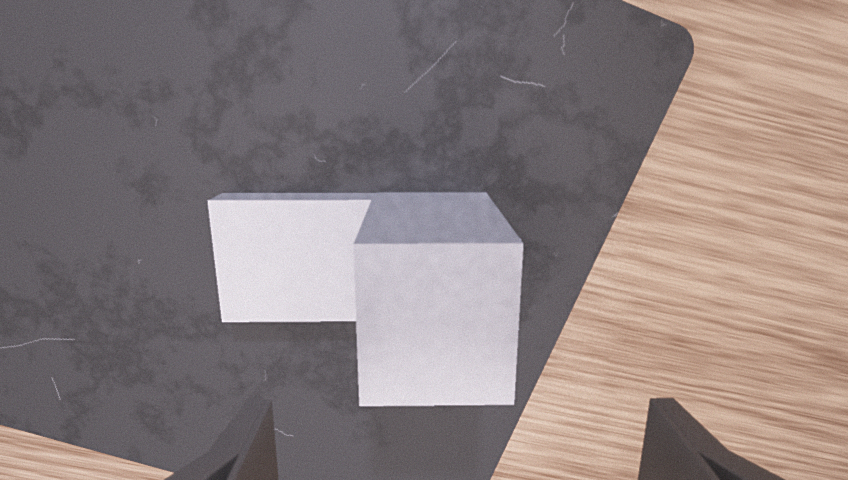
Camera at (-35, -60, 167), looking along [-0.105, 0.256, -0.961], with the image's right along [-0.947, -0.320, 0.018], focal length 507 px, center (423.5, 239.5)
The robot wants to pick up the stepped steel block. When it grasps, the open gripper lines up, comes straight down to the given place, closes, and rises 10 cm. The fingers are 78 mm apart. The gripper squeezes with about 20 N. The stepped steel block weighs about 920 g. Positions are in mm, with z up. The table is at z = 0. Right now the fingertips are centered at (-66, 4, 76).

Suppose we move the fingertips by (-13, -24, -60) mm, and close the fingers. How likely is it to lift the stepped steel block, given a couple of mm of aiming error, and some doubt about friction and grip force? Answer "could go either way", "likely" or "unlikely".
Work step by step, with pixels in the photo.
Open fingertips: (385, 265) and (629, 265)
Their height above the table: 15 mm
Way in: a finger hits the stepped steel block at (371, 366).
Answer: unlikely
